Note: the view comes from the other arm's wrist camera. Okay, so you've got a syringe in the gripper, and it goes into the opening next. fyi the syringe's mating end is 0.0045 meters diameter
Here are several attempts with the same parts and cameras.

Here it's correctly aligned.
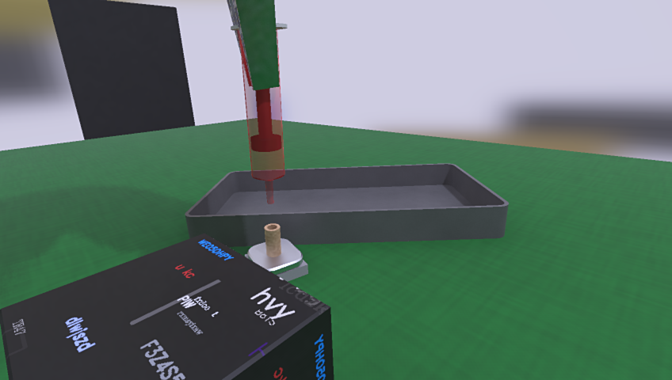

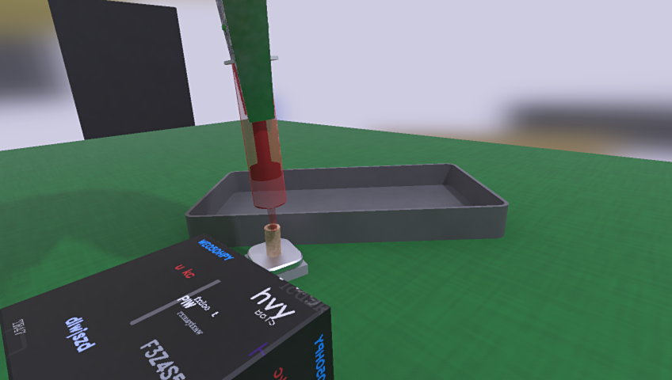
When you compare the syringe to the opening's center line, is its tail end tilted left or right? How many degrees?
left, 4°
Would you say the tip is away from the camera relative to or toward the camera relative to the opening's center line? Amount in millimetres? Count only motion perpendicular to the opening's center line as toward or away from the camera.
toward, 6.4 mm
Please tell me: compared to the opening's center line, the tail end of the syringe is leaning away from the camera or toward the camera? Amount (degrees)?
away, 3°
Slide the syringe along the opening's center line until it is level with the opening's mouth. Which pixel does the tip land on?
(274, 232)

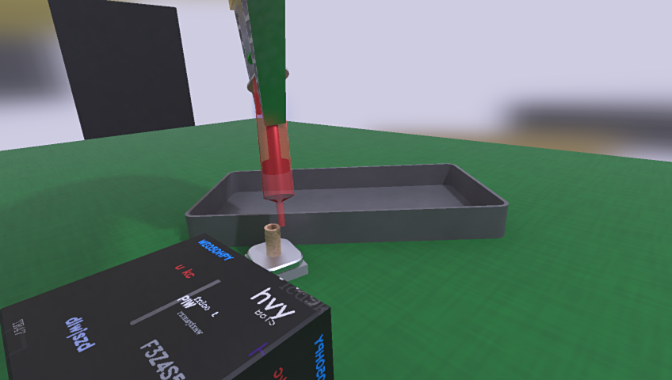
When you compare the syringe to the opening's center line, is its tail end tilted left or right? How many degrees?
left, 2°
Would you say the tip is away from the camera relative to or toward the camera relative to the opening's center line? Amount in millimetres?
toward, 4.7 mm
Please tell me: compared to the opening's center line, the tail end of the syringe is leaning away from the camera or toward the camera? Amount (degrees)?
away, 32°
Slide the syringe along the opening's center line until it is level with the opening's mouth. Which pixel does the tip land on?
(282, 230)

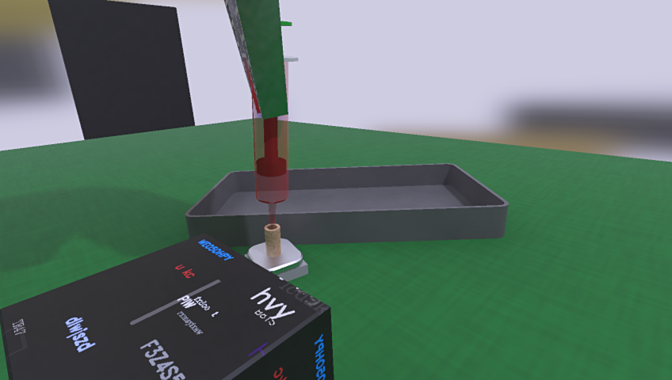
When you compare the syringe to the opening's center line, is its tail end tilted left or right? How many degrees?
right, 2°
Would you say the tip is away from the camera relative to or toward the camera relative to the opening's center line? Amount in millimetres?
away, 0.2 mm
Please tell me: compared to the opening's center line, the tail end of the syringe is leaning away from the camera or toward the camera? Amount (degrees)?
toward, 2°
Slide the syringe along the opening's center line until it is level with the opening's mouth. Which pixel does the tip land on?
(272, 227)

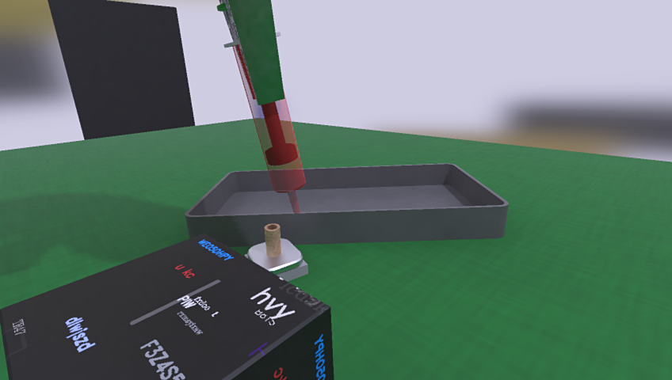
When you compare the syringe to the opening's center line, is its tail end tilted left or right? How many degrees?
left, 11°
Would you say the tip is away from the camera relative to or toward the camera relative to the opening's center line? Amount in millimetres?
toward, 5.9 mm
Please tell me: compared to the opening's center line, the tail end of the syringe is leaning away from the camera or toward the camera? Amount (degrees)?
toward, 2°
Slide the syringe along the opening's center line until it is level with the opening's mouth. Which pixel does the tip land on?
(297, 230)

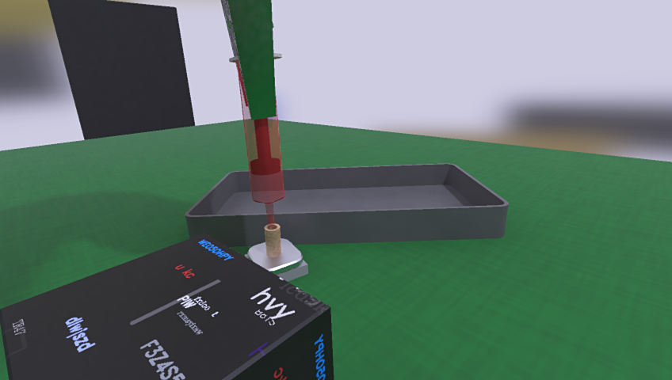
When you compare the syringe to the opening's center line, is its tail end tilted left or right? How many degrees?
left, 1°
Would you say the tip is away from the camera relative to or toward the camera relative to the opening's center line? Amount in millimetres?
toward, 2.1 mm
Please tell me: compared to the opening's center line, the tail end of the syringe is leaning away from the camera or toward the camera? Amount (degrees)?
away, 5°
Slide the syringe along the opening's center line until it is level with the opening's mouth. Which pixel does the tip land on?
(271, 228)

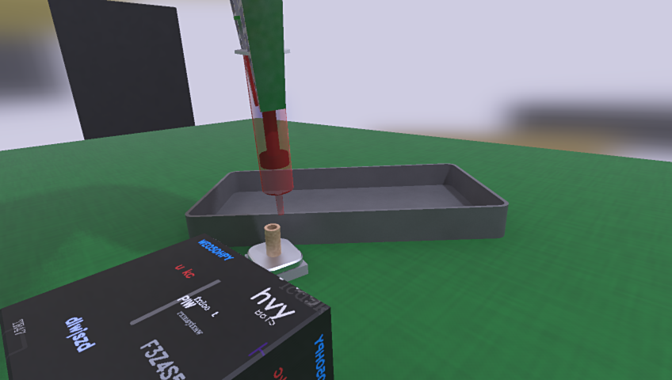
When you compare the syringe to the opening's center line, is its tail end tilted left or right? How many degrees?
left, 3°
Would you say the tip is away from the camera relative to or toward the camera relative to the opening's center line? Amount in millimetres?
away, 5.7 mm
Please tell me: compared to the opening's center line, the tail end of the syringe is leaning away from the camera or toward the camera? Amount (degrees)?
toward, 4°
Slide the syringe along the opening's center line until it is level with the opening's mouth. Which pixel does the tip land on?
(281, 221)

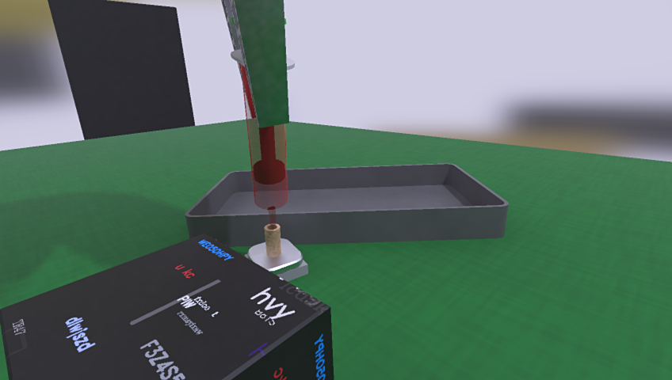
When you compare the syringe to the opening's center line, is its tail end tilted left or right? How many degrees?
0°
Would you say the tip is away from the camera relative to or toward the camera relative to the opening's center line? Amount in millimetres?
toward, 3.5 mm
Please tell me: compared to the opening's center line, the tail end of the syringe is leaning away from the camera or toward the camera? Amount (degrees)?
toward, 12°
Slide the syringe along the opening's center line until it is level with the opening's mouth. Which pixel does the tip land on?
(273, 229)
